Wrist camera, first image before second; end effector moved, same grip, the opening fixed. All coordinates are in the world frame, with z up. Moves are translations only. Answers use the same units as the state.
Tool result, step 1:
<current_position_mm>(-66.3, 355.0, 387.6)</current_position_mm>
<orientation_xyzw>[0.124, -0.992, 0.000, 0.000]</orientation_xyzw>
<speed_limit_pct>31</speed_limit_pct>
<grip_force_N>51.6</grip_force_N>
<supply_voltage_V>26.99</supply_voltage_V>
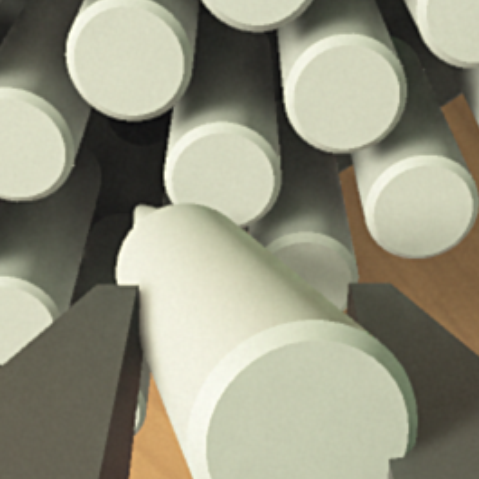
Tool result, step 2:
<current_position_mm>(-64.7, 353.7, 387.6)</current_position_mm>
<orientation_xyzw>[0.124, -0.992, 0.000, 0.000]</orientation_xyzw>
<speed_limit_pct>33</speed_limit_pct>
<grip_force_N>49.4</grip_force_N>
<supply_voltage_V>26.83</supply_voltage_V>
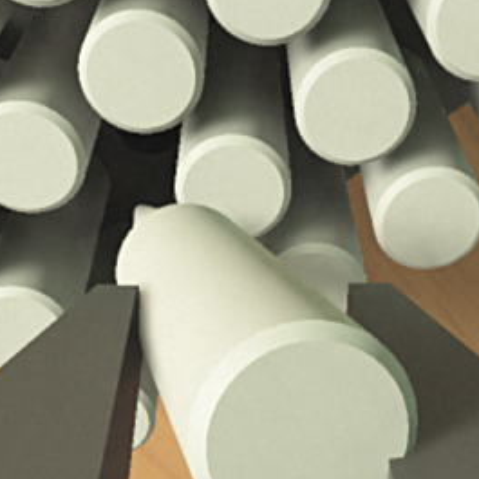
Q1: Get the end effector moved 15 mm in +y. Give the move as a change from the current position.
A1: (0.0, 15.0, 0.0)
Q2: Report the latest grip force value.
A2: 49.4 N
